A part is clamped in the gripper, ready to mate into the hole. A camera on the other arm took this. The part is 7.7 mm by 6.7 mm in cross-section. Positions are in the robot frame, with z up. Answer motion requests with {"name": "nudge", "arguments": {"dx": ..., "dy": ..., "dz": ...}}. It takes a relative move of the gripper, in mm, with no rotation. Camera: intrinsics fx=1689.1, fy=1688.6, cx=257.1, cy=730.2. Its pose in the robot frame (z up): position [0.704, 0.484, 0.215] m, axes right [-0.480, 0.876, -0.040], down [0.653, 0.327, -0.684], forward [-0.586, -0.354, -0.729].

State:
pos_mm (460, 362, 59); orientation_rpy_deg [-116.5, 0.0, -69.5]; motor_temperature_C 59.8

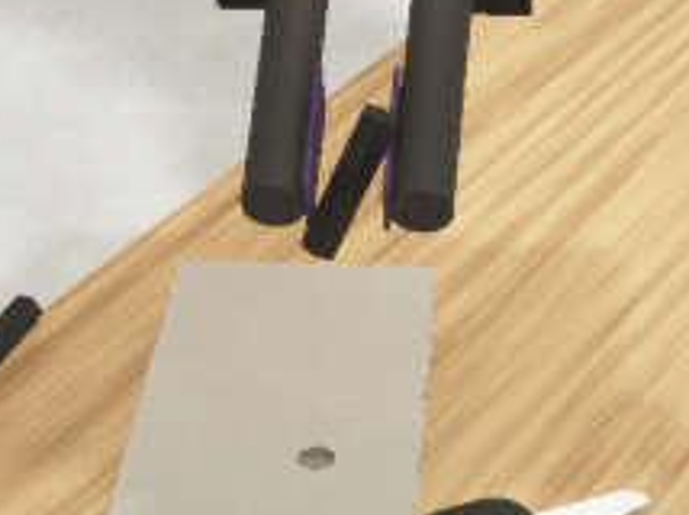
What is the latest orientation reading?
[-116.5, 0.0, -69.5]
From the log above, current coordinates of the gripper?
(460, 362, 59)
